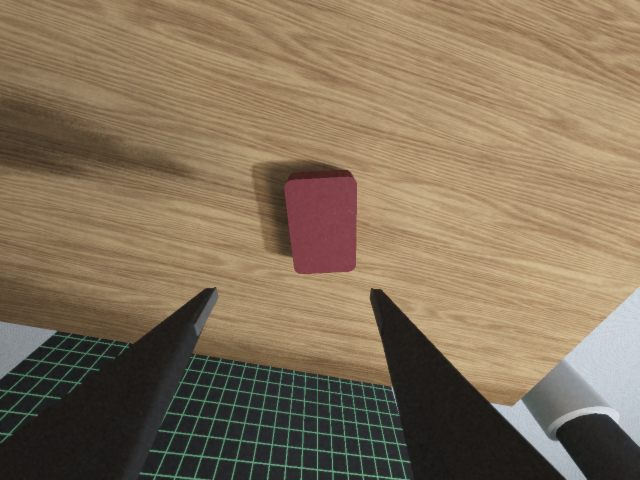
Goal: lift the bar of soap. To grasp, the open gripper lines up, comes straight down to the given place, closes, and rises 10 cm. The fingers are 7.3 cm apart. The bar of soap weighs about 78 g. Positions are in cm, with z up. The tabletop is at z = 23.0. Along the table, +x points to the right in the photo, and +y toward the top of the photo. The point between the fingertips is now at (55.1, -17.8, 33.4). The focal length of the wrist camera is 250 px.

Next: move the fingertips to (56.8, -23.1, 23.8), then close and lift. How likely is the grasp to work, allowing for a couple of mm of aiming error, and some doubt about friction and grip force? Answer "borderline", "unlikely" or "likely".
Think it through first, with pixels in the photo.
Open fingertips: (283, 270) and (362, 271)
Their height above the table: 0.8 cm
Way in: clear.
Between the pads: nothing. They close 0.4 cm to the side of it.
Answer: unlikely
